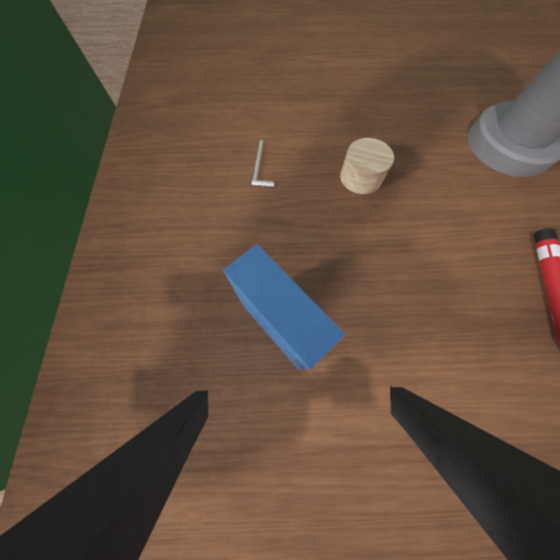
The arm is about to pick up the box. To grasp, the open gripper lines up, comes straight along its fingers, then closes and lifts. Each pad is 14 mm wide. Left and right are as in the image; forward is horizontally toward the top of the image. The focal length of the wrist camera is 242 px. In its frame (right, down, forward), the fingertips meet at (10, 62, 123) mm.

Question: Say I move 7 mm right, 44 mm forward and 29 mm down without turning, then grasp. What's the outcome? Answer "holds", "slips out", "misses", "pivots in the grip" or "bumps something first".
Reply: holds

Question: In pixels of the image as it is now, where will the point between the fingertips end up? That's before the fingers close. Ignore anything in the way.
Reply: (304, 324)

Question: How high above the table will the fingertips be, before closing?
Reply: 34 mm

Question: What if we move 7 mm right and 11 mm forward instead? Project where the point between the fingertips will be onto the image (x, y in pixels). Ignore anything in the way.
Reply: (312, 377)

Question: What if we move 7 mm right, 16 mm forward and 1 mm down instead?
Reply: (312, 368)

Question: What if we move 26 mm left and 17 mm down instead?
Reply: (252, 397)

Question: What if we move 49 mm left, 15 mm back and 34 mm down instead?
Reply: (217, 422)

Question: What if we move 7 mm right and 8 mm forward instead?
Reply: (311, 384)

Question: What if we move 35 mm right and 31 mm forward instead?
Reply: (361, 338)

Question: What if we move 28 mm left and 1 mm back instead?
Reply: (245, 404)

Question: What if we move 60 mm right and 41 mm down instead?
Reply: (383, 394)
